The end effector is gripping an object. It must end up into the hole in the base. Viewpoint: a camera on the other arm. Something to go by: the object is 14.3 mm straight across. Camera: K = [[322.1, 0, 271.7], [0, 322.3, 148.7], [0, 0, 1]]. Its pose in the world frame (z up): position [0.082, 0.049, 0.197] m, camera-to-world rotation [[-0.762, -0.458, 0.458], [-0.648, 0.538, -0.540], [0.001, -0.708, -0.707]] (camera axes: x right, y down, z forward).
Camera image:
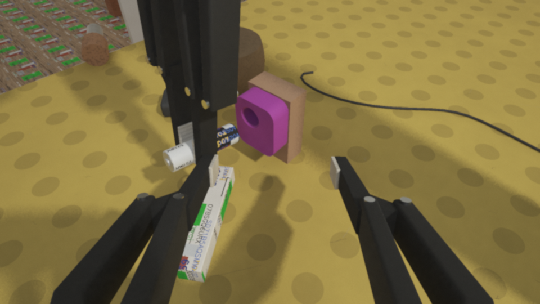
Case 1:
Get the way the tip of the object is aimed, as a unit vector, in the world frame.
[-0.12, -0.98, -0.12]
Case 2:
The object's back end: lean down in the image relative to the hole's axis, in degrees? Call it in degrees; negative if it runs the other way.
-10
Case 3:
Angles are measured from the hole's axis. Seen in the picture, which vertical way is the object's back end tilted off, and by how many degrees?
Up, 10°
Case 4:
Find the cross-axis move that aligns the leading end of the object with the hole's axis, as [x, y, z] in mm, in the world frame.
[2.0, 0.0, 0.7]
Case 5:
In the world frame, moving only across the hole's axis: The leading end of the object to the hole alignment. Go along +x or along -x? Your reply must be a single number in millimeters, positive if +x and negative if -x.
+2
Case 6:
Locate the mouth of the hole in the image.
(249, 117)
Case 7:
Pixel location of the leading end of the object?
(233, 132)
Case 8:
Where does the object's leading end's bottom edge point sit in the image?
(238, 141)
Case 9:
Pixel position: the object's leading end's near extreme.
(237, 129)
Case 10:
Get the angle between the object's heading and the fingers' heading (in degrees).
90
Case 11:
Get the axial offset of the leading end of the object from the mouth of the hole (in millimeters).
19
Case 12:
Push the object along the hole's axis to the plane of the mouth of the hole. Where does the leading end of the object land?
(251, 119)
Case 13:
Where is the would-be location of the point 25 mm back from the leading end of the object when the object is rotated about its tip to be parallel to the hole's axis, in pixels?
(206, 152)
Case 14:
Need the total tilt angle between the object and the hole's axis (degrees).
10
